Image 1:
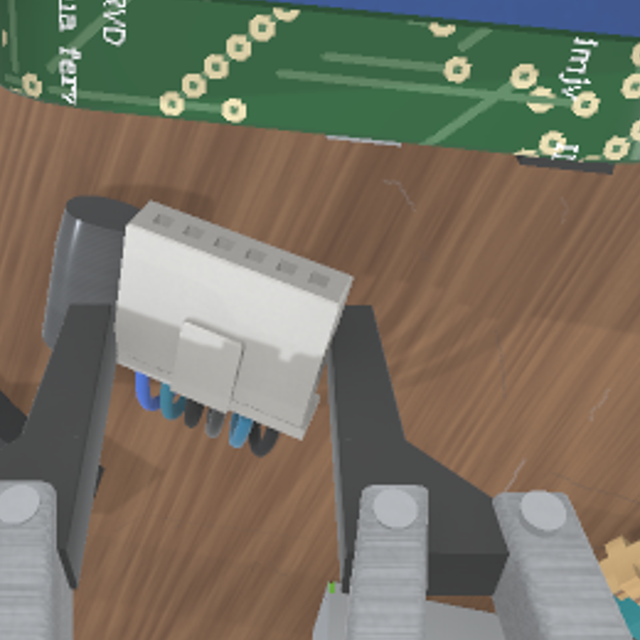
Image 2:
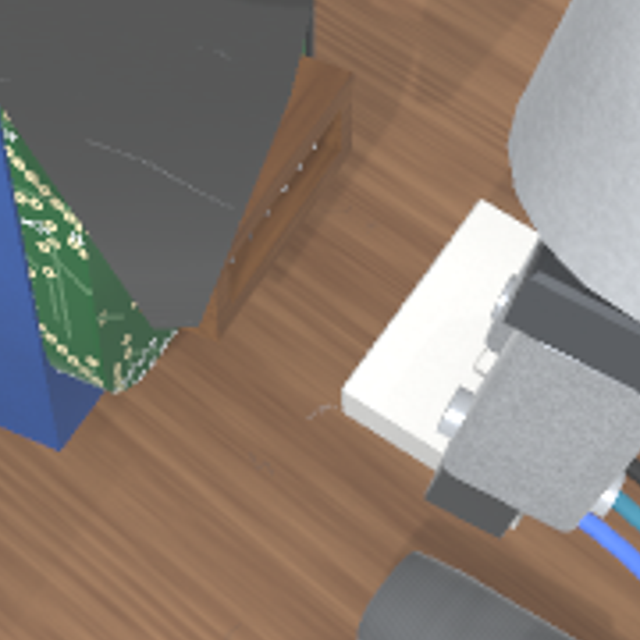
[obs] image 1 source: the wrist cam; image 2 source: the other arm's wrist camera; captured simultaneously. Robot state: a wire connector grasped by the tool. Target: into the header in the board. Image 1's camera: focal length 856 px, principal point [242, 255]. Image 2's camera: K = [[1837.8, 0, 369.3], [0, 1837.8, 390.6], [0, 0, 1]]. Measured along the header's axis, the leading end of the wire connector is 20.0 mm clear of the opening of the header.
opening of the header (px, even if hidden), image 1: [325, 98]
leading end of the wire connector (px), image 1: [240, 249]
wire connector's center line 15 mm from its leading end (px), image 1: [221, 337]
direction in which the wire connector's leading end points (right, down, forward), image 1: [0.17, -0.78, -0.60]
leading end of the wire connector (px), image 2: [410, 303]
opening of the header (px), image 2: [287, 204]
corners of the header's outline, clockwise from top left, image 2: [341, 107], [340, 150], [230, 306], [228, 264]
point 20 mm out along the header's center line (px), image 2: [440, 261]
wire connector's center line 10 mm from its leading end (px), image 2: [485, 349]
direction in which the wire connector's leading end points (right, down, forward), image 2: [-0.83, -0.52, 0.20]
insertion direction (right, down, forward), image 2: [-0.90, -0.36, 0.25]
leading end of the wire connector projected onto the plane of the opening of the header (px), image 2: [254, 244]
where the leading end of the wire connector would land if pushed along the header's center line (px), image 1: [253, 93]
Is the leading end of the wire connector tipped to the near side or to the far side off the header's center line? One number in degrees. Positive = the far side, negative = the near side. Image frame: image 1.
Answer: -9
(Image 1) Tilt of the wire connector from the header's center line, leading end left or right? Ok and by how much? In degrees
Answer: right, 6°
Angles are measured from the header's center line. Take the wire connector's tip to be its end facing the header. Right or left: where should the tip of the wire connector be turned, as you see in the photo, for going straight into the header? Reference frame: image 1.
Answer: left
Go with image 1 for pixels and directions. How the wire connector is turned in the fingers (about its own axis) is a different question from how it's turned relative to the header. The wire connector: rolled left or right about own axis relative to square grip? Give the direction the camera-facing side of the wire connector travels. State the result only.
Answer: left
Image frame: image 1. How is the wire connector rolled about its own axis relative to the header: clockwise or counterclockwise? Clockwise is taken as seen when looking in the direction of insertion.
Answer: counterclockwise
